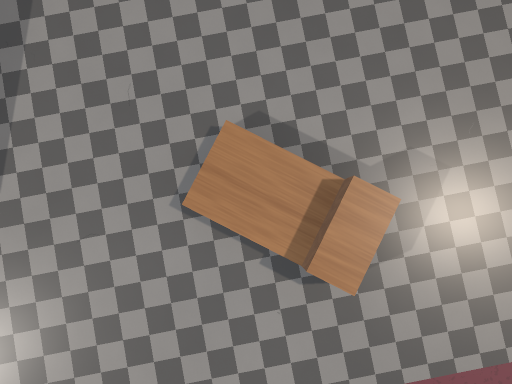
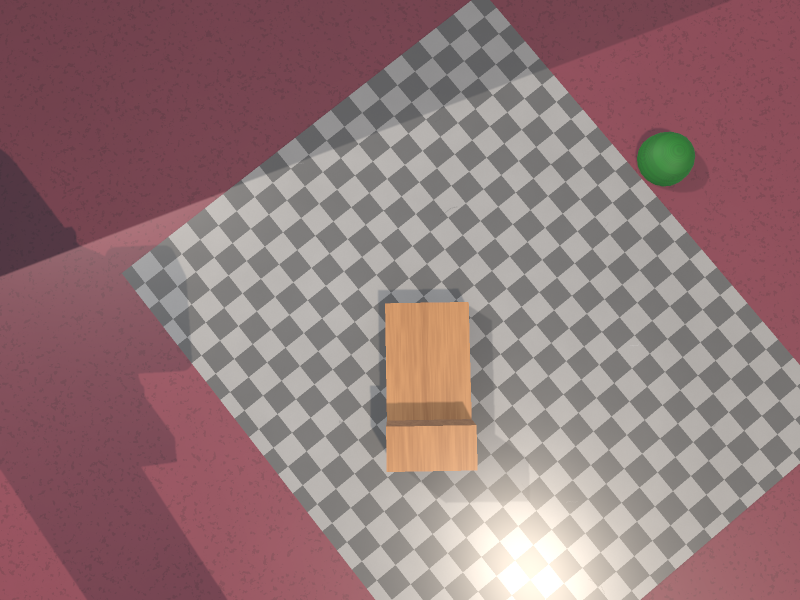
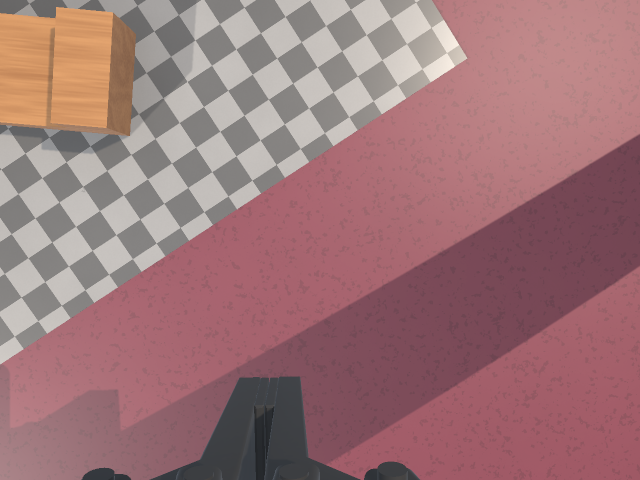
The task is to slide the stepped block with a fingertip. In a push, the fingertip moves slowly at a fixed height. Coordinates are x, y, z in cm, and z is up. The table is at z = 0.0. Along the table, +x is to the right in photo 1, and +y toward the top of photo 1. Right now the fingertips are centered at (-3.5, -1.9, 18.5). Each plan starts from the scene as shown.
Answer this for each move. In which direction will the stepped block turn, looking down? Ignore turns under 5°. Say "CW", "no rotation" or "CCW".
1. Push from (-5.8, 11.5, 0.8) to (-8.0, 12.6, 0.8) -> no rotation
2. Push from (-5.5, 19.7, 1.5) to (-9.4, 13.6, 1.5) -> CW
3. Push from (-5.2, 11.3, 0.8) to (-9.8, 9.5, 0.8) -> CW
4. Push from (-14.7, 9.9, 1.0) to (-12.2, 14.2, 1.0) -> CW
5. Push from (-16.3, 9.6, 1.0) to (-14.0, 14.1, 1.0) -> CW
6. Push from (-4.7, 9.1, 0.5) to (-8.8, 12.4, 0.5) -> no rotation
